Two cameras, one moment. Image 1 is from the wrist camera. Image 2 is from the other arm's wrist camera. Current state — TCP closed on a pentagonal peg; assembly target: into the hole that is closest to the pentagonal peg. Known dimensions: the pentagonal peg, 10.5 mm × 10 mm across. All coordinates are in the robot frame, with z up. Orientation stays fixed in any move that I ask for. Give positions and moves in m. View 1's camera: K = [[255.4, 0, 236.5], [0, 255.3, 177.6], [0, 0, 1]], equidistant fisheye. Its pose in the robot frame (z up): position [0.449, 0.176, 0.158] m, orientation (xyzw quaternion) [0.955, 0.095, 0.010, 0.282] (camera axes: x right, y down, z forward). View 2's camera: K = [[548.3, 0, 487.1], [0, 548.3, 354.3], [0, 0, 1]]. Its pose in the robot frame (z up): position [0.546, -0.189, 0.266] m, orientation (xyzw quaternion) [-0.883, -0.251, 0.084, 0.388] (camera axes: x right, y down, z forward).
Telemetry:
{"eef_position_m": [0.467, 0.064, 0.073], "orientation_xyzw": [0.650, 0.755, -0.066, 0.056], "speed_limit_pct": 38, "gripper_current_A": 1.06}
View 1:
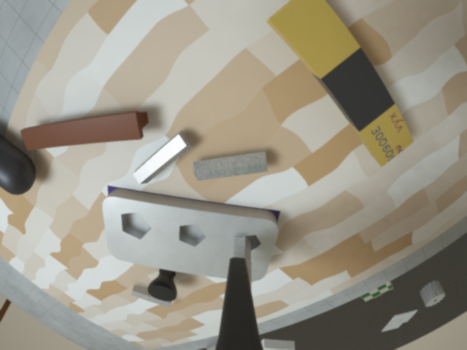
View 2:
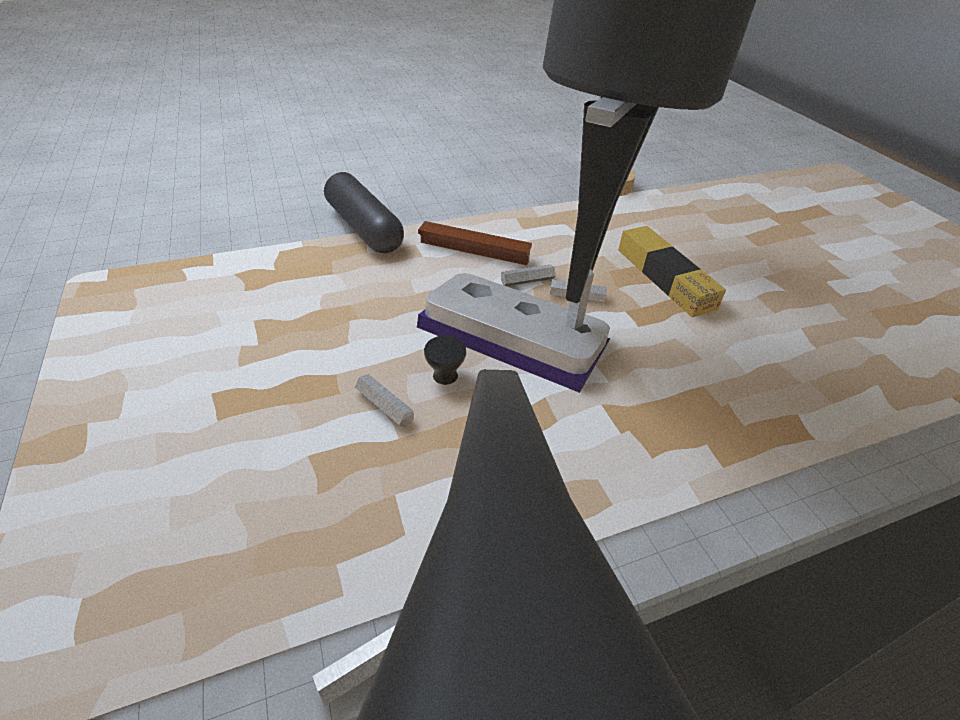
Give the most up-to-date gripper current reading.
1.06 A

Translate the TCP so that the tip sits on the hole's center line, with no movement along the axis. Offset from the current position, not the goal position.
[0.005, 0.000, 0.000]

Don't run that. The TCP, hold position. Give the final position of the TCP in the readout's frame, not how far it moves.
[0.467, 0.064, 0.073]
